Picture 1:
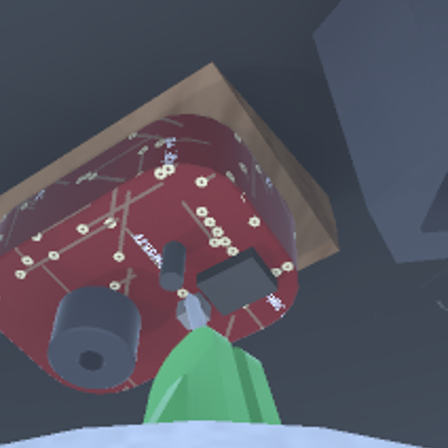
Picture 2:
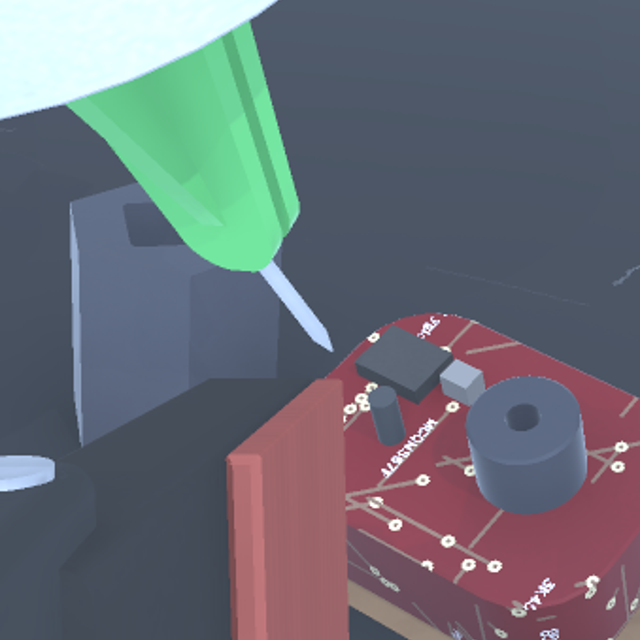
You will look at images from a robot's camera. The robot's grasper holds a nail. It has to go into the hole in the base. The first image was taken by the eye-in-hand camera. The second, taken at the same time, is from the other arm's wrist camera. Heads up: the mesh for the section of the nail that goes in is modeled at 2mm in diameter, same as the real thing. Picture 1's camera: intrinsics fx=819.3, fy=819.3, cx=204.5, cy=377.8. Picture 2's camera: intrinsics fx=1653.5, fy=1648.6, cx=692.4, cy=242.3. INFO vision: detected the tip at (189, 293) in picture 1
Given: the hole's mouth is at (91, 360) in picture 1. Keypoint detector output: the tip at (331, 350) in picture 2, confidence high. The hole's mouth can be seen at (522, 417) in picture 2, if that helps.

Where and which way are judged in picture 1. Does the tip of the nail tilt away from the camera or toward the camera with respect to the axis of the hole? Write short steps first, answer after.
Tip at (189, 293)
10 mm back along its center line: (198, 324)
If it were straight, that would be at (185, 343)
The difference has a component of 17.5 px toward the camera
At about 5.65 px/mm, that's 17.5 / 5.65 = 3.1 mm
Its rear end leans asin(3.1 / 10) = 18° that way, so its tip points away from the camera
=> away
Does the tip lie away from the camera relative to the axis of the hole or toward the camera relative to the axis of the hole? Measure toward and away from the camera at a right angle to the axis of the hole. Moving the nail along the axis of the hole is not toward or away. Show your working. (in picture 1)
Picture 1: tip at (189, 293), hole at (91, 360)
Picture 2: tip at (331, 350), hole at (522, 417)
Let g be the gap along the axis, d the offset away from picture 1's camera, and s the offset to the right in picture 1
s ≈ 13.1 mm
In picture 1 it looks -11.8 mm out along the axis: 0.72 g + 0.7 d - 0.05 s = -11.8
In picture 2 it looks -21.7 mm across the axis (right is positive): 1.0 d - 0.05 s = -21.7
Solving: g = 5.0 mm, d = -21.0 mm
=> toward
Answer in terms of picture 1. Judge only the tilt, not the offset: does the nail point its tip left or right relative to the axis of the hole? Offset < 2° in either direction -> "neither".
left
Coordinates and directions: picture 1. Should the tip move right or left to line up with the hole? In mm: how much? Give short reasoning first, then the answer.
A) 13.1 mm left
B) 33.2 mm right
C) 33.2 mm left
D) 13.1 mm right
Tip at (189, 293), hole at (91, 360)
Gap along the axis ≈ 5.0 mm
Pushed straight in, it lands at (191, 271)
Its miss has a component of 86.1 px right
Scale that way ≈ 6.59 px/mm
Offset = 86.1 / 6.59 = 13.1 mm
=> A
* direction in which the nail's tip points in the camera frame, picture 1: [-0.13, -0.48, 0.87]
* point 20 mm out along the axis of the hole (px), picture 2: (503, 305)
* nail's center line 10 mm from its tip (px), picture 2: (290, 296)
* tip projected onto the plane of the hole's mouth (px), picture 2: (339, 377)
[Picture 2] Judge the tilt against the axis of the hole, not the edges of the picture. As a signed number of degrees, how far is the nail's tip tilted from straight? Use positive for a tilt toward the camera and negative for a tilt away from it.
+8°
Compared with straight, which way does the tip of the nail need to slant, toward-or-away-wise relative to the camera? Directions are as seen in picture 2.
Away from the camera
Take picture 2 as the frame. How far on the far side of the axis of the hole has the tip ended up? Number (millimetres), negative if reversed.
13.7
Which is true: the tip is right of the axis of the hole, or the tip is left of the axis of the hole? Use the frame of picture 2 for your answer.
left
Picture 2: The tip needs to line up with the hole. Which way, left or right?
right
